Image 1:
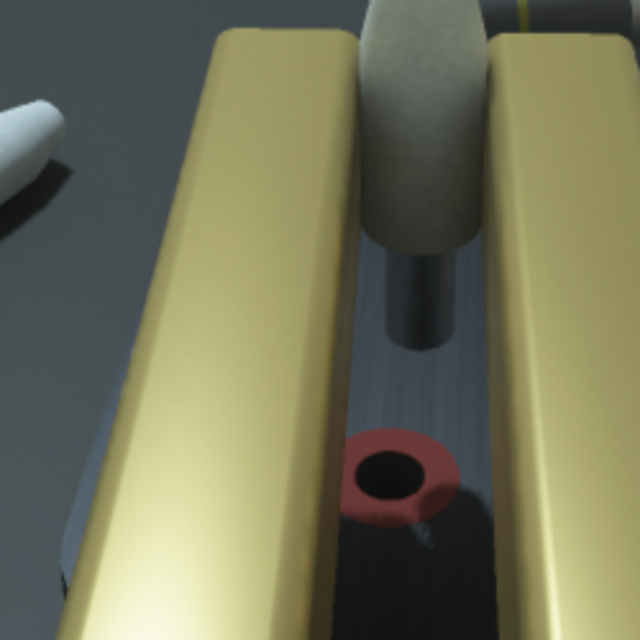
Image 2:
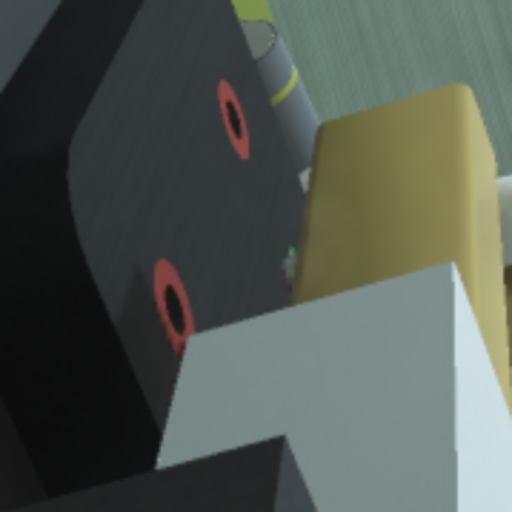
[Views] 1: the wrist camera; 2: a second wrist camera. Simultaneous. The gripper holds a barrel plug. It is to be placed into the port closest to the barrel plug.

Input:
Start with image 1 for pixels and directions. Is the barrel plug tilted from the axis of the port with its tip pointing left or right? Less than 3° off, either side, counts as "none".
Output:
none

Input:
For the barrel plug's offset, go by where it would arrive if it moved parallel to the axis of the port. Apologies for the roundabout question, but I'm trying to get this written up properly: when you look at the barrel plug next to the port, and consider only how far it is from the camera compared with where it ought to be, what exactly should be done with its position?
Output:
Move it closer to the camera

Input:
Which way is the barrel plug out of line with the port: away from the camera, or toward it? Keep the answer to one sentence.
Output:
It is out of line away from the camera.
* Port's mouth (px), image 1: (389, 475)
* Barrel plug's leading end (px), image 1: (419, 336)
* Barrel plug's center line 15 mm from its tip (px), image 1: (421, 175)
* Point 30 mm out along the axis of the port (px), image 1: (391, 157)
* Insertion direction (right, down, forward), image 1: [0.00, 0.90, 0.44]
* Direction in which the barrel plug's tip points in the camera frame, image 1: [0.00, 0.90, 0.44]
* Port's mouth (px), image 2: (174, 310)
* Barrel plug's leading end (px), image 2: (286, 283)
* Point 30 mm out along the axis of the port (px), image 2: (443, 233)
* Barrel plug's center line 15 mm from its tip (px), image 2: (419, 246)
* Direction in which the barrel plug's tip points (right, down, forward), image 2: [-0.95, 0.29, 0.10]
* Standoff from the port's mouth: 0.012 m
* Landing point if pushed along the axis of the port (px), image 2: (185, 312)
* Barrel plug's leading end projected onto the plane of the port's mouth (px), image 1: (417, 449)
